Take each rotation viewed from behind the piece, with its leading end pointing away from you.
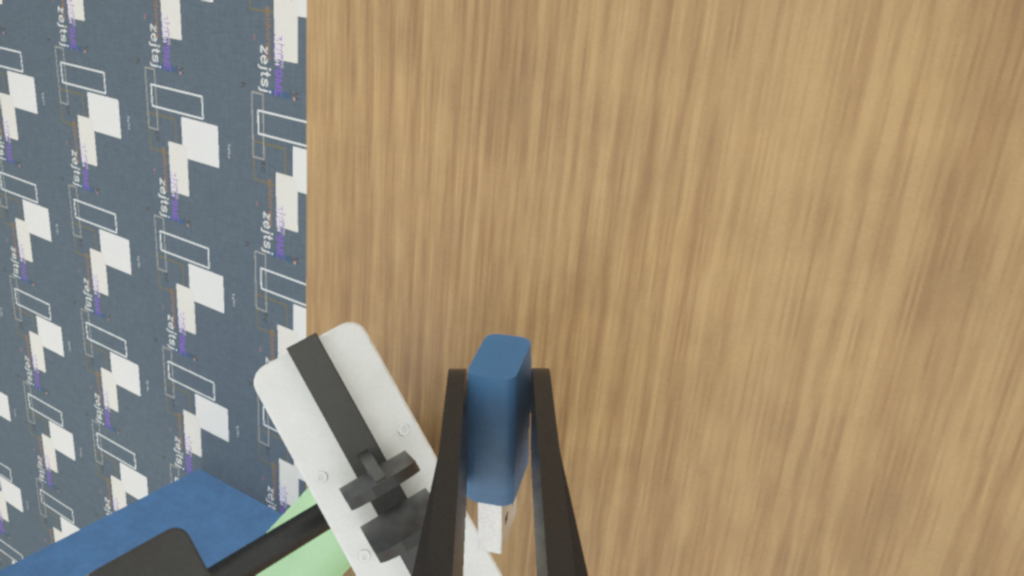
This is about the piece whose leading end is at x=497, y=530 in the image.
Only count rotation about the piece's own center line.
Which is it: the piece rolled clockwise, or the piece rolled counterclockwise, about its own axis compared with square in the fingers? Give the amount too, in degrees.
clockwise, 14°
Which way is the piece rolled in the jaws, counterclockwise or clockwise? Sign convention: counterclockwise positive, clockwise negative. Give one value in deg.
-14
